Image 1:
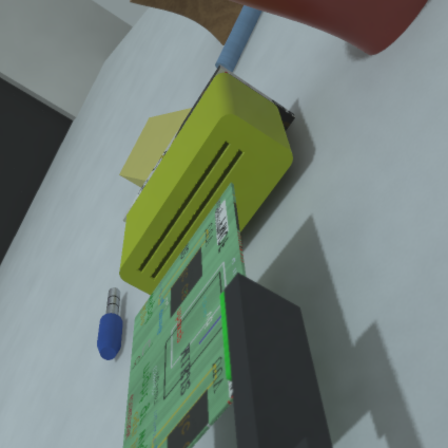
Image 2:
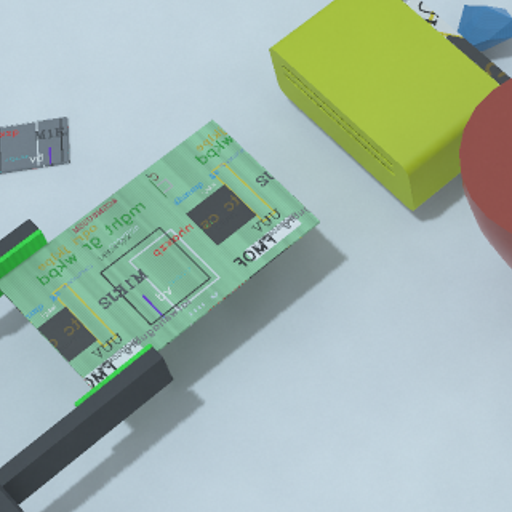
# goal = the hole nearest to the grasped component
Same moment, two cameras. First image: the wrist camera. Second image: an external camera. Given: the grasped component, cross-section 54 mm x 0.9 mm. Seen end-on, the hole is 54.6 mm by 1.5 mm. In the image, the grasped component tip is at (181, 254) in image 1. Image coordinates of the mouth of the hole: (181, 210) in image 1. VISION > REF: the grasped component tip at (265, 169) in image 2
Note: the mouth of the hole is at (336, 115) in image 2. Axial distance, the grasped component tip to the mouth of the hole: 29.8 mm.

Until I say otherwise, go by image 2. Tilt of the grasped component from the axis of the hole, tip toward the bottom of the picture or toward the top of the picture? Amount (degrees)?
0°
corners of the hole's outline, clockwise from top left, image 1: (223, 144), (227, 146), (142, 270), (139, 268)
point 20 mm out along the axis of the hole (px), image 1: (181, 239)
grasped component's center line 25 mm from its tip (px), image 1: (181, 299)
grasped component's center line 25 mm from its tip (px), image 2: (204, 217)
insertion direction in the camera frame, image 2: [0.71, -0.61, 0.37]
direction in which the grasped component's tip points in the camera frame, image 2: [0.71, -0.61, 0.37]
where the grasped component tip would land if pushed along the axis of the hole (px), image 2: (336, 115)
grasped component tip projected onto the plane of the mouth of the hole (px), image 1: (181, 210)
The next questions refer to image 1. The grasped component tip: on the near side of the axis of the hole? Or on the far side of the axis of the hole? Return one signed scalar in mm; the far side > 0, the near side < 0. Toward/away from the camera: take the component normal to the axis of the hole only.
0.0
